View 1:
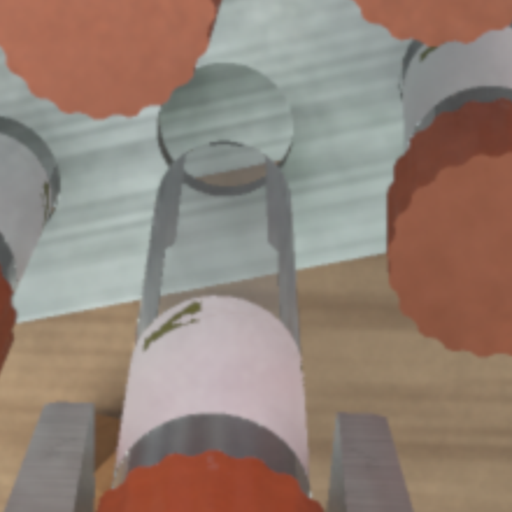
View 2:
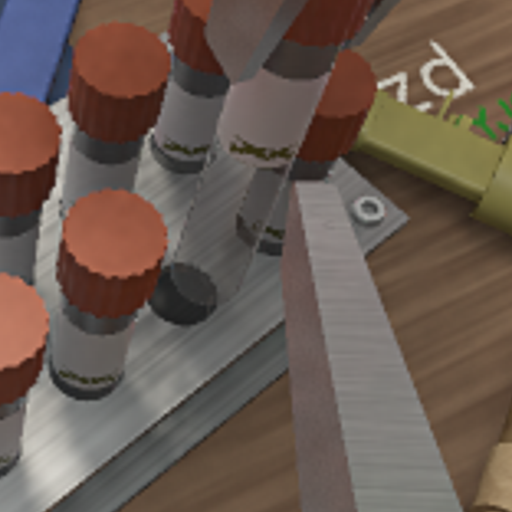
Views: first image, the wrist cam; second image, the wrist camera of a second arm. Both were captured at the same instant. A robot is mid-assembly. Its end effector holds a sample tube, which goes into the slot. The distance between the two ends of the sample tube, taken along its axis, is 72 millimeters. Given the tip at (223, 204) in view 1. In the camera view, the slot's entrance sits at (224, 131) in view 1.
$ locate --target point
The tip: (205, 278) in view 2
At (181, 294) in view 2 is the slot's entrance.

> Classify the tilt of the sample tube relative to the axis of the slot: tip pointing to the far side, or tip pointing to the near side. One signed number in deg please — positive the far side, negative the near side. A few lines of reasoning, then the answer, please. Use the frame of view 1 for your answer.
Tip at (223, 204)
50 mm back along its center line: (211, 475)
If it were straight, that would be at (161, 496)
The difference has a component of 31.2 px to the near side
At about 13.67 px/mm, that's 31.2 / 13.67 = 2.3 mm
Its back end leans asin(2.3 / 50) = 3° that way, so its tip points to the far side
So: 3
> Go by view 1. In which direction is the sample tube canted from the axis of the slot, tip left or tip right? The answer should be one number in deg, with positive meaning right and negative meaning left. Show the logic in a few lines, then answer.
Tip at (223, 204)
50 mm back along its center line: (211, 475)
If it were straight, that would be at (161, 496)
The difference has a component of 44.3 px right
At about 15.93 px/mm, that's 44.3 / 15.93 = 2.8 mm
Its back end leans asin(2.8 / 50) = 3° that way, so its tip points left
So: -3
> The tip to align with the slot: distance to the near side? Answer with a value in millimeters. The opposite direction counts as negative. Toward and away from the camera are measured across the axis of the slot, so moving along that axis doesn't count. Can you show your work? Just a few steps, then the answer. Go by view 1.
View 1: tip at (223, 204), slot at (224, 131)
View 2: tip at (205, 278), slot at (181, 294)
Let g be the gap along the axis, d the offset away from view 1's camera, and s the offset to the right in view 1
s ≈ 1.3 mm
In view 1 it looks 6.1 mm out along the axis: 0.33 g + 0.94 d - 0.01 s = 6.1
In view 2 it looks 3.6 mm out along the axis: 0.54 g - 0.7 d + 0.48 s = 3.6
Solving: g = 9.6 mm, d = 3.1 mm
So: 3.1
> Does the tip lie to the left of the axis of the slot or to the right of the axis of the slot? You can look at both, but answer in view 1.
right
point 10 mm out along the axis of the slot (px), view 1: (215, 169)
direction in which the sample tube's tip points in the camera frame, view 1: [0.07, -0.53, 0.85]
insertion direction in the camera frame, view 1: [0.13, -0.55, 0.82]
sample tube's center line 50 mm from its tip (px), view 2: (285, 65)
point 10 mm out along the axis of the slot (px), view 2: (191, 262)
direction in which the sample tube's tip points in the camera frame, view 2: [-0.11, 0.55, 0.83]
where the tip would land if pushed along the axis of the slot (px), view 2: (195, 307)
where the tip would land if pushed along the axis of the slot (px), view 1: (231, 166)
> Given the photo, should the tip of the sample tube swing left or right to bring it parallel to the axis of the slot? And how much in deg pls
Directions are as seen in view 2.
right, 1°
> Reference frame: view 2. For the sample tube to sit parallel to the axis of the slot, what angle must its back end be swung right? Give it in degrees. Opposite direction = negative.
-1
